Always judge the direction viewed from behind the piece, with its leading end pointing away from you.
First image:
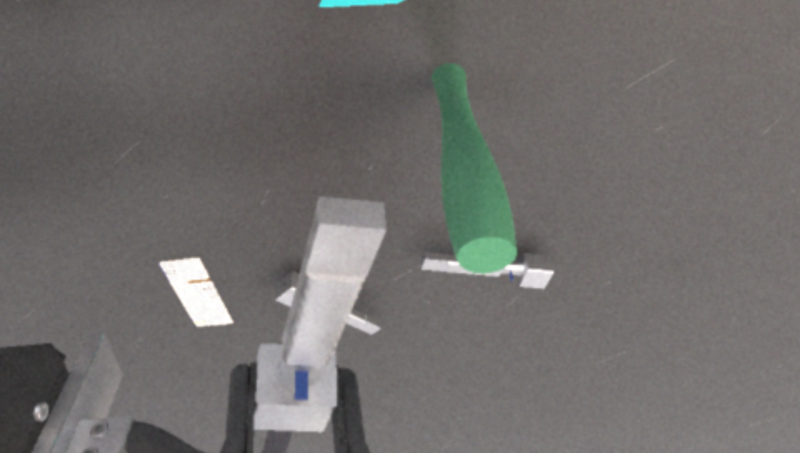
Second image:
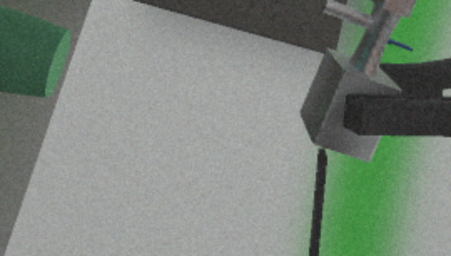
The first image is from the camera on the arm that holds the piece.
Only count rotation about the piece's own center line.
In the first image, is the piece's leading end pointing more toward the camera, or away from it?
away
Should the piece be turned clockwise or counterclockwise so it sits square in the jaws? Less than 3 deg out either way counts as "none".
none
